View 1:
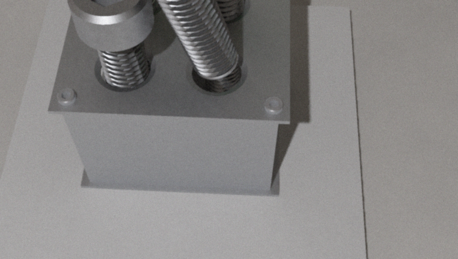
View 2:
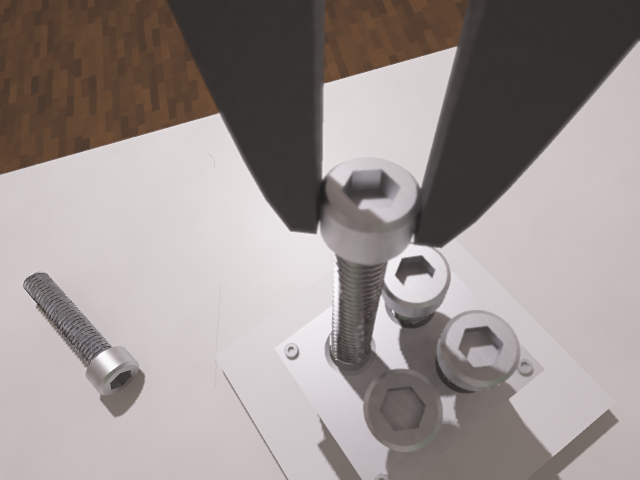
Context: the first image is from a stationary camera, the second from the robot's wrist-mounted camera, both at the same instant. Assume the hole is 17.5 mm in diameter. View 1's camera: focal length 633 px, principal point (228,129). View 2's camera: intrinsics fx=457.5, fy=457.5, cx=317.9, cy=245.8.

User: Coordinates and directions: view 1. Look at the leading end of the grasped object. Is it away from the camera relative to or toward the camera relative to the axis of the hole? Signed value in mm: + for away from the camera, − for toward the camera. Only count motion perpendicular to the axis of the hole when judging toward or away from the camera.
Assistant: 0.3
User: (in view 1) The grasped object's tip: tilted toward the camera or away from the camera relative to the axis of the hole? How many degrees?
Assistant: Away, 4.5 deg
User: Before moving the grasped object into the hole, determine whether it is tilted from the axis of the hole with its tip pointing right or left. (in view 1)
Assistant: Right
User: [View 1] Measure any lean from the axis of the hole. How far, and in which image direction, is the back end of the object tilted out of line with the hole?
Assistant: 14.0° to the left
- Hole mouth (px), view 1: (216,70)
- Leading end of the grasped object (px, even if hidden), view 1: (216,61)
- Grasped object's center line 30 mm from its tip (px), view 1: (190,7)
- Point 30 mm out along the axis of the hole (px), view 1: (215,11)
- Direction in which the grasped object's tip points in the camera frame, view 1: [0.24, 0.44, 0.87]
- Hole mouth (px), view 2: (350,349)
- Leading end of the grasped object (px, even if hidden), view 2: (349,347)
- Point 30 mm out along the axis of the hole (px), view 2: (343,332)
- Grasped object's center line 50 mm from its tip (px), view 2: (358,282)
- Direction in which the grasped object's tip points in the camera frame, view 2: [0.00, 0.59, 0.81]
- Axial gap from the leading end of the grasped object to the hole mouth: 5.0 mm
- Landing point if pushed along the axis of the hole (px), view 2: (350,349)
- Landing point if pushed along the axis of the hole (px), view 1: (216,70)
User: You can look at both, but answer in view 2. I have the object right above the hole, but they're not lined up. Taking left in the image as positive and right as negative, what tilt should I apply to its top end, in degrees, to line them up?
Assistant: 7.8°
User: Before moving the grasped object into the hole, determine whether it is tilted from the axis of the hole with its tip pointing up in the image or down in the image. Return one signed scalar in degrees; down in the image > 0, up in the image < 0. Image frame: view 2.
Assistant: 12.3
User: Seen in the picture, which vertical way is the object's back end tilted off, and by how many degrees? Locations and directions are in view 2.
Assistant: Up, 12.3°
